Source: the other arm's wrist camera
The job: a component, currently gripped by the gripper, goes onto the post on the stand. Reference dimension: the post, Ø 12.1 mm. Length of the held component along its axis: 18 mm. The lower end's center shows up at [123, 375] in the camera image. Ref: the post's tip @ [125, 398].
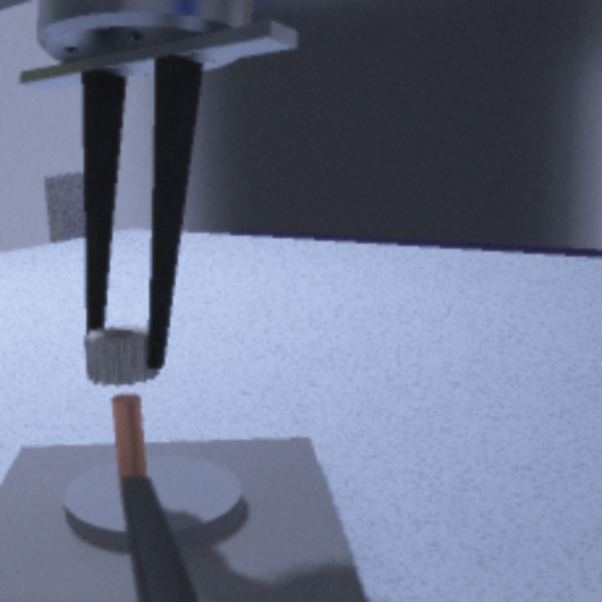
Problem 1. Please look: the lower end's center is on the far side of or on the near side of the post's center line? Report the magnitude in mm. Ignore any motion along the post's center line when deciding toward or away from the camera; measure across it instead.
Unclear from this view: probably between 3 mm to the near side and 12 mm to the far side. A closer look or another angle would help.
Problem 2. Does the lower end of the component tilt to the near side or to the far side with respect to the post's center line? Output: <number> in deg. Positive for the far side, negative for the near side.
0
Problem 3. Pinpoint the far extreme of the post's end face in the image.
[125, 393]
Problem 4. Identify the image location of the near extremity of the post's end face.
[126, 402]
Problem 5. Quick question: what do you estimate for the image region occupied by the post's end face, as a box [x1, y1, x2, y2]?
[111, 393, 140, 402]
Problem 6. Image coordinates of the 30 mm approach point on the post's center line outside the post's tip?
[119, 327]
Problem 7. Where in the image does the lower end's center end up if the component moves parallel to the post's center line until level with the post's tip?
[125, 398]
